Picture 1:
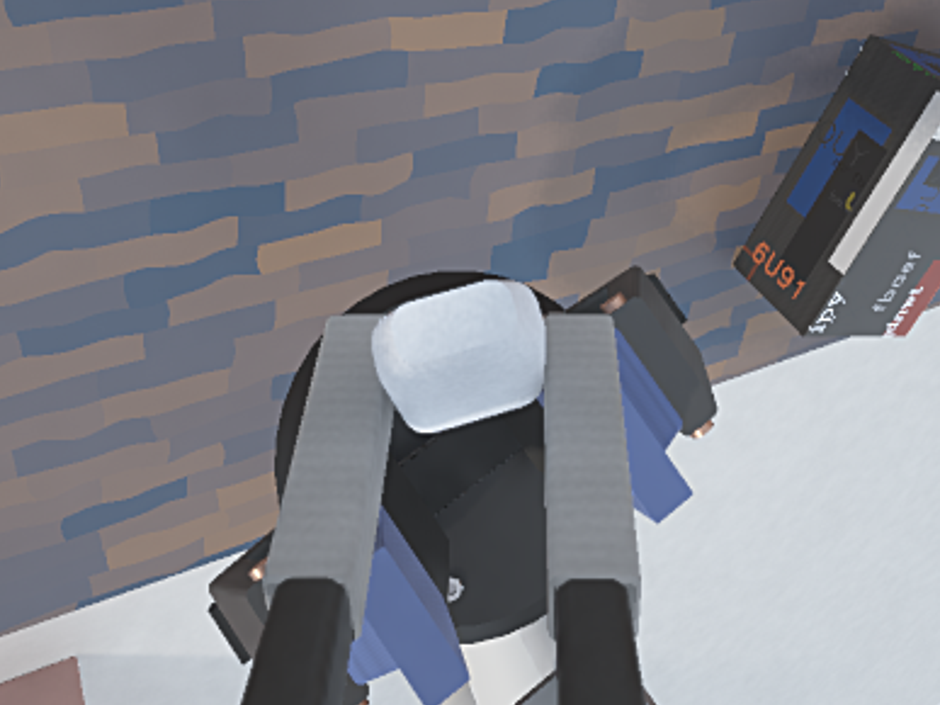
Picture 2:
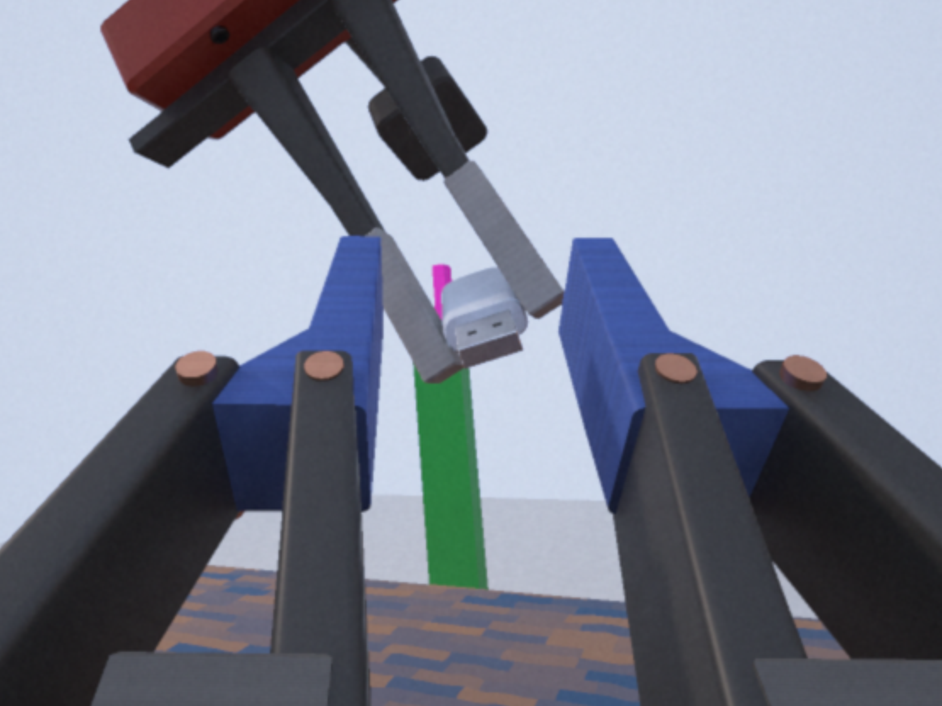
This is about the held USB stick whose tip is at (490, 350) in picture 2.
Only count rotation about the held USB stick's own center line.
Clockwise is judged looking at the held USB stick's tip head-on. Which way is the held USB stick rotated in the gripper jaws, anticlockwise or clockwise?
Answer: clockwise
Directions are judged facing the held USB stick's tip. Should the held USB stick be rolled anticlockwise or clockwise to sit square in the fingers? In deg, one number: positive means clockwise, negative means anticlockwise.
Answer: -16
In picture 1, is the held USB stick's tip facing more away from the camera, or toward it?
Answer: away
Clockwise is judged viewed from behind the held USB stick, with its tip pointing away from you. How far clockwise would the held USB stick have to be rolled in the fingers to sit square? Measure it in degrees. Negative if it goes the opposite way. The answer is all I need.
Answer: 16
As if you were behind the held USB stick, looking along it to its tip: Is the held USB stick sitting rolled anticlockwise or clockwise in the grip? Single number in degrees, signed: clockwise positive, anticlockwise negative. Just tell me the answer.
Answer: -16
